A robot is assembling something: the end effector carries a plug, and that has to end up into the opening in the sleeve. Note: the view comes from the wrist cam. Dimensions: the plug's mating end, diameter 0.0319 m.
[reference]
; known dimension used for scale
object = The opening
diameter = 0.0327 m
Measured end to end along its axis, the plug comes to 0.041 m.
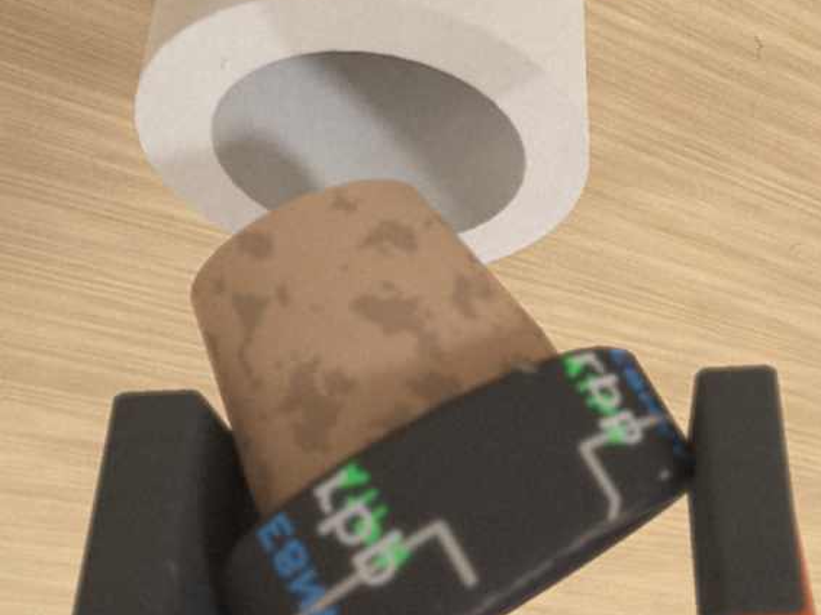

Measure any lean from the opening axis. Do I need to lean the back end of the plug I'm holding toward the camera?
Yes.
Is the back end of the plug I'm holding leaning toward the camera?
No.
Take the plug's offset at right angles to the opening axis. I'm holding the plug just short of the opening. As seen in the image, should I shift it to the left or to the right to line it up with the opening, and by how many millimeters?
To the right, 5 mm
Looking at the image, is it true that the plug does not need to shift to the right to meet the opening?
No
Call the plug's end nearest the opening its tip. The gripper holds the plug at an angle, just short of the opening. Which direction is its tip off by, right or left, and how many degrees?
Left, 31 degrees
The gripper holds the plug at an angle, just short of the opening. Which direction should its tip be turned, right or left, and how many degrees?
Right, 31 degrees
